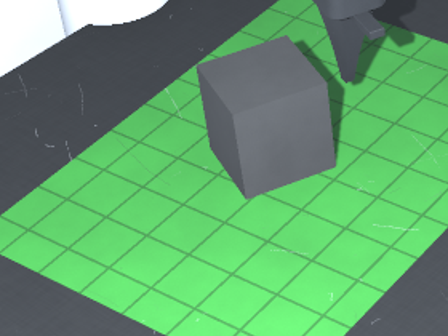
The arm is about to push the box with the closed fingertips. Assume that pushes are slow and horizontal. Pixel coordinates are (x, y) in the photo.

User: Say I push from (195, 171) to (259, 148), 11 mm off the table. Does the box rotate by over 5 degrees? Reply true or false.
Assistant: false
